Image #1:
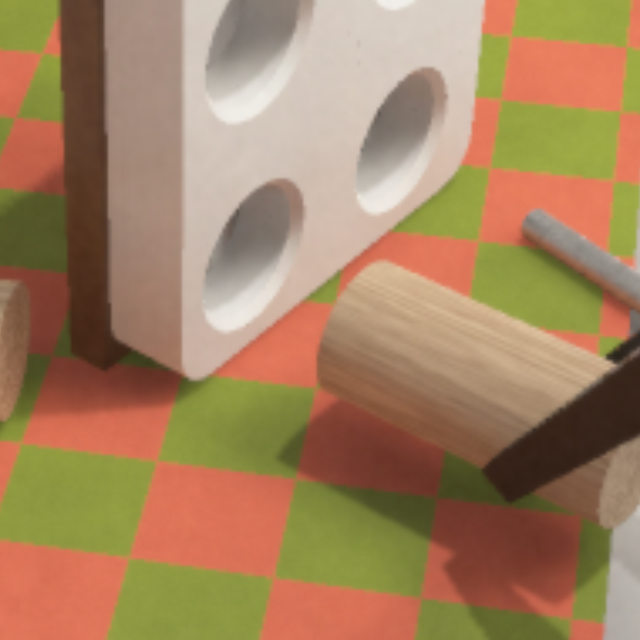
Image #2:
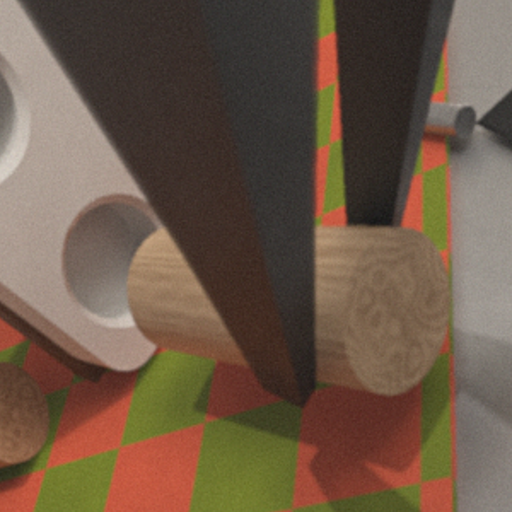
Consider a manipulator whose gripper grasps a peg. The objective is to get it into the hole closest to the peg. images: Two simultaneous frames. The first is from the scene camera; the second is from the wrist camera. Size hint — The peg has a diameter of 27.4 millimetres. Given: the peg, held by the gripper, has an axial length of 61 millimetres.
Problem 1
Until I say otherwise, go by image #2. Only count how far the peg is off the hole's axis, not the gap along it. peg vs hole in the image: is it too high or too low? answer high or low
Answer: low

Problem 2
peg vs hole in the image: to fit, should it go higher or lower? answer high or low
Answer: high

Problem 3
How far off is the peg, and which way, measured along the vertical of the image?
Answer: 4.4 mm toward the bottom

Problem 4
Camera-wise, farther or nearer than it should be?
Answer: Nearer
